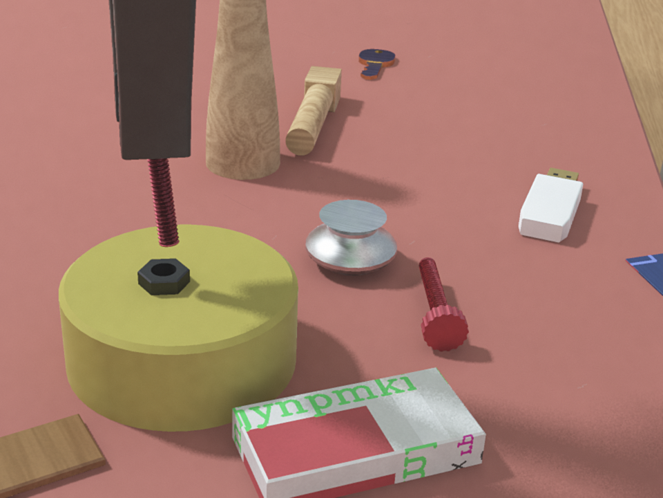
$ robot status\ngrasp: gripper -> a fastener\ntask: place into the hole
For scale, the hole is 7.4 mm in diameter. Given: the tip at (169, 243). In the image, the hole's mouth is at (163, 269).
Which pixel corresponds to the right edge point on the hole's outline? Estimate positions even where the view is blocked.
(176, 269)
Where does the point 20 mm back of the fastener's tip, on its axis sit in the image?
(160, 177)
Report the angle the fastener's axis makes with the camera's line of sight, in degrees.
69°
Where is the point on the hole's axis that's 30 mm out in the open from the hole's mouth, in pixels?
(159, 177)
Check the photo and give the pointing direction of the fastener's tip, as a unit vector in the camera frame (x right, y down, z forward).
[0.07, 0.92, 0.38]
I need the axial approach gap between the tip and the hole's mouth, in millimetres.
9.3 mm
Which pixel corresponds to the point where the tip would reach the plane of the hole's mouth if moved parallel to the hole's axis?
(170, 271)
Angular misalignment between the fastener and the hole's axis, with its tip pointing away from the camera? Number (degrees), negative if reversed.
-9
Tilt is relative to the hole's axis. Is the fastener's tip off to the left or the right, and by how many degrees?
The right, 5°
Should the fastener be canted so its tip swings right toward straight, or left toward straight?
Left
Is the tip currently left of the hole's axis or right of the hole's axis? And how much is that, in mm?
Right, 1.9 mm
